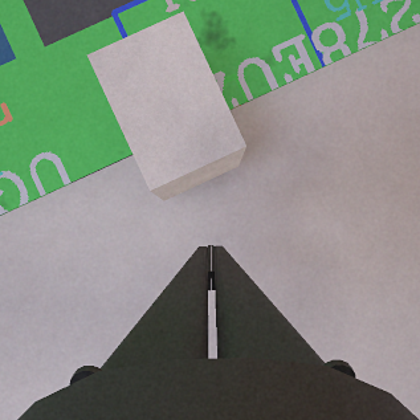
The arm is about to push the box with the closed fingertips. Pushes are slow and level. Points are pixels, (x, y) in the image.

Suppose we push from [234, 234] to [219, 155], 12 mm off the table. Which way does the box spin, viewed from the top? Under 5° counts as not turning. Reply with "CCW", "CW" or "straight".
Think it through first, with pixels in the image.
In the image, it goes mostly up.
The center of mass is at [172, 118]. Projected to the push's height, it's at [175, 125].
The push's line passes right of the center of mass.
Pushing up, right of the center of mass, turns it counterclockwise.
Answer: CCW
